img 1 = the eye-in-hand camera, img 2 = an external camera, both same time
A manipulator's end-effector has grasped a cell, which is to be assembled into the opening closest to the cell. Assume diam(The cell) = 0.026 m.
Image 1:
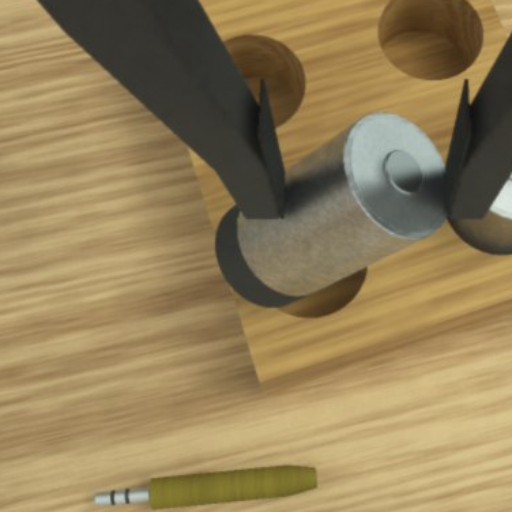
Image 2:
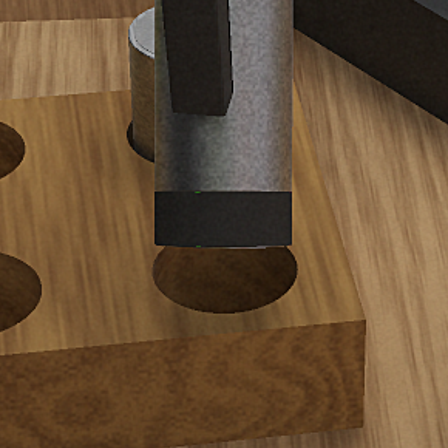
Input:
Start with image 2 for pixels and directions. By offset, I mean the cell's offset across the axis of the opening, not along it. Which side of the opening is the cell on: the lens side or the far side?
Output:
the lens side
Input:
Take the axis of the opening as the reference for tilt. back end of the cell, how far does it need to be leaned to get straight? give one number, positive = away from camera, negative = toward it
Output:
-34°
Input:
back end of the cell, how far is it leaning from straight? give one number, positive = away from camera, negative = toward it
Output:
+34°
